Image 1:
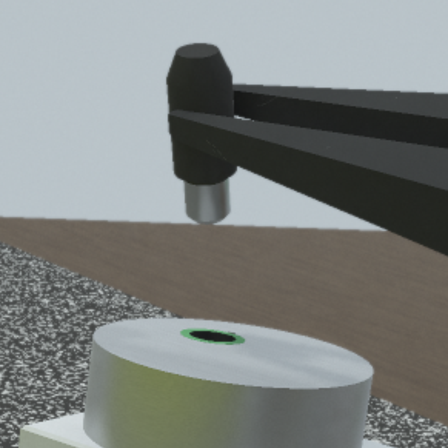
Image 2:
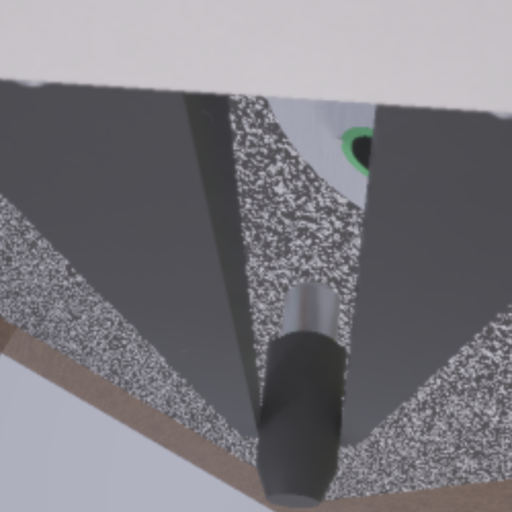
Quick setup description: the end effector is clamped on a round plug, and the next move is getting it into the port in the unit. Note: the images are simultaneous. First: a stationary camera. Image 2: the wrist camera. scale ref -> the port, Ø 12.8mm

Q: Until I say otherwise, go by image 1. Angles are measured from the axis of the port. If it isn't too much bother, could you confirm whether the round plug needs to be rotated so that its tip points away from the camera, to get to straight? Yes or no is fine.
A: No

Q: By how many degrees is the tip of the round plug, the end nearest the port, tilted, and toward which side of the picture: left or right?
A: 9.9° to the right

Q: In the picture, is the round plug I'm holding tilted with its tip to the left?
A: No

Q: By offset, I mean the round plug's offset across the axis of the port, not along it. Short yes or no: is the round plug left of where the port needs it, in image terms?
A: Yes

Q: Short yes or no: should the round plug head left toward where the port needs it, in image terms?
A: No

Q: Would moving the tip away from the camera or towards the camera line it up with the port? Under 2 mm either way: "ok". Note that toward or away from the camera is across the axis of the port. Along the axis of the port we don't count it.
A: Towards

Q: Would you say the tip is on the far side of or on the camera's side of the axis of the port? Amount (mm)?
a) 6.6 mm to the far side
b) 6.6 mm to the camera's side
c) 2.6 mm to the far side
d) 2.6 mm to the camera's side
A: c

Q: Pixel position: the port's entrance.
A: x=212, y=336

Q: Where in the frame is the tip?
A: x=208, y=217

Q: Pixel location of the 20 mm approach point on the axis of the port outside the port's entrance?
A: x=222, y=264

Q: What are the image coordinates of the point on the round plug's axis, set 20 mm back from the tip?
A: x=204, y=148

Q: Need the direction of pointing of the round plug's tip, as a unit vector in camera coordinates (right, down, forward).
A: [0.03, 0.87, 0.50]

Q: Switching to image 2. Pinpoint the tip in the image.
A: x=313, y=291

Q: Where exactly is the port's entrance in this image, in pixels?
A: x=377, y=157

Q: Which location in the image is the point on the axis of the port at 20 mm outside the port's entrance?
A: x=336, y=232

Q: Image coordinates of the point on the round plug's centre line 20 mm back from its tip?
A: x=305, y=377

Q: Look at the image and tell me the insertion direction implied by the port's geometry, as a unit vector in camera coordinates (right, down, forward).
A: [0.46, -0.87, 0.19]

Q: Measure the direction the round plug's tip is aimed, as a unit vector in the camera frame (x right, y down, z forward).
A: [0.10, -0.96, 0.25]

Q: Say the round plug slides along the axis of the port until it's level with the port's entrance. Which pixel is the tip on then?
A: x=377, y=173

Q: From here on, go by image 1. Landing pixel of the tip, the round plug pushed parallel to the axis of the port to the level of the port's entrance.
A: x=194, y=332

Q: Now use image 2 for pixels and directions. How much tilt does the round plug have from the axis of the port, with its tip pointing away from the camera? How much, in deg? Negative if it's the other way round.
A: 6.7

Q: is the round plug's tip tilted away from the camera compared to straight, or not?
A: yes
